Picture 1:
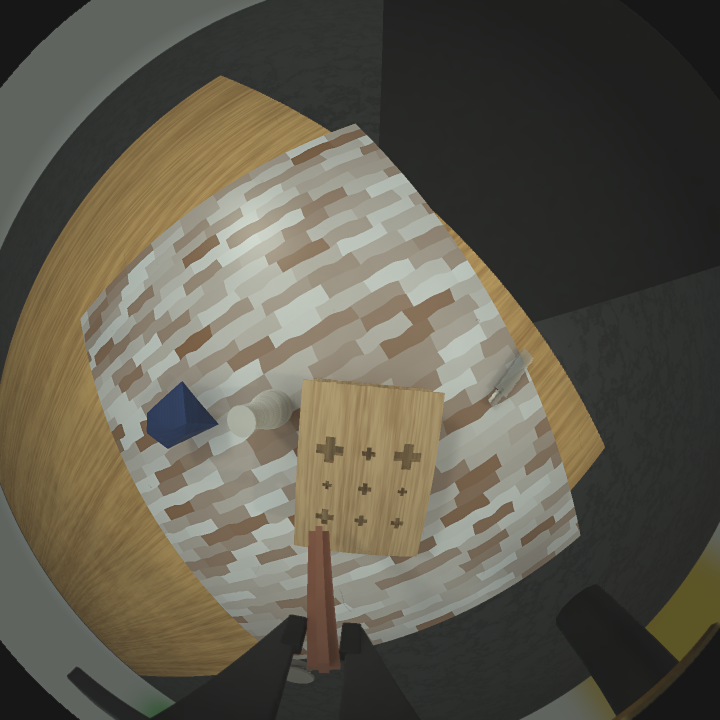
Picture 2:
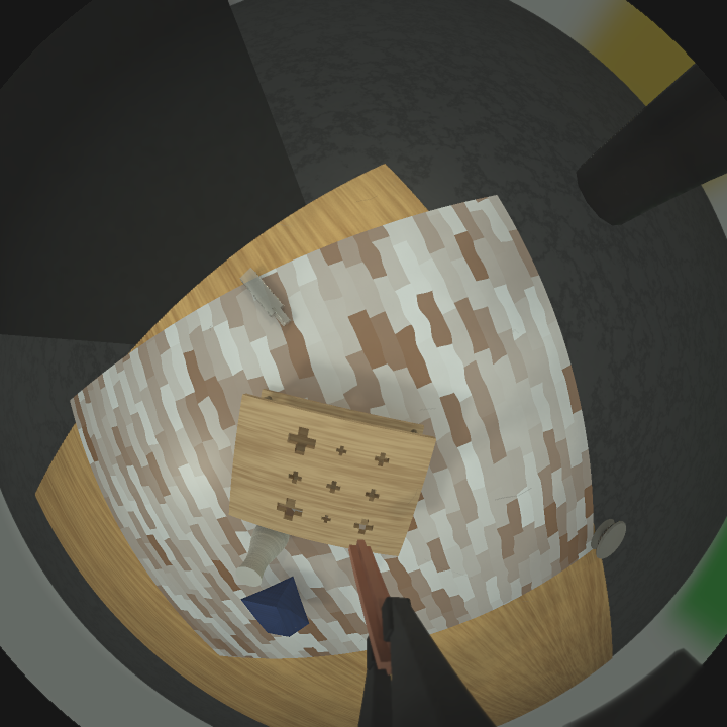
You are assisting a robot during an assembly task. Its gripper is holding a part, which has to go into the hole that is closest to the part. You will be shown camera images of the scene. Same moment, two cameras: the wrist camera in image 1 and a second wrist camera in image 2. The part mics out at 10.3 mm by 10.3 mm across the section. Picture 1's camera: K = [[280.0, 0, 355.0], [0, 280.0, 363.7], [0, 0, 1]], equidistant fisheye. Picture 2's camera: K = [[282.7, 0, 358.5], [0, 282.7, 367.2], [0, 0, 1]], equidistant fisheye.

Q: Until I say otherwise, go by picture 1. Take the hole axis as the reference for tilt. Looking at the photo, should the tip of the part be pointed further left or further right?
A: It should be pointed further right.

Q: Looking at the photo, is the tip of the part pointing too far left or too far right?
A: It's pointing too far left.

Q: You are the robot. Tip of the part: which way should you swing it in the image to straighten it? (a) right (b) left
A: a

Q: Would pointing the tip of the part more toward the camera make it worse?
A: Yes

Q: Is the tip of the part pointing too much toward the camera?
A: Yes

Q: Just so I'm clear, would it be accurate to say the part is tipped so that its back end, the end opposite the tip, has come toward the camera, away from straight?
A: No

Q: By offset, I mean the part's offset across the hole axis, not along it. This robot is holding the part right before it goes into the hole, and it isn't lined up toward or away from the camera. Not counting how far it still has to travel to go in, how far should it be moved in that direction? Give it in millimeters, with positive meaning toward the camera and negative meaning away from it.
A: -1.9 mm

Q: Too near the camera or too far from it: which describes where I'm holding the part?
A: Too near the camera.
